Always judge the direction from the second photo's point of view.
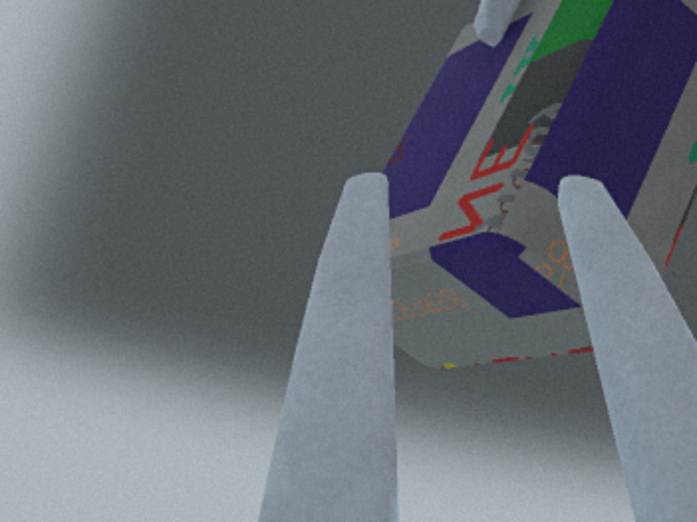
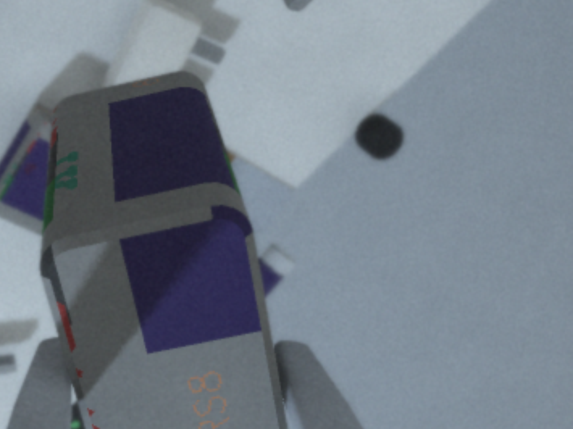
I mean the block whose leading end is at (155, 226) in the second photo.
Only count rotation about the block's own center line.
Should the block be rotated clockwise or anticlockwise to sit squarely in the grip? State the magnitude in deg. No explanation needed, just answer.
clockwise, 14°
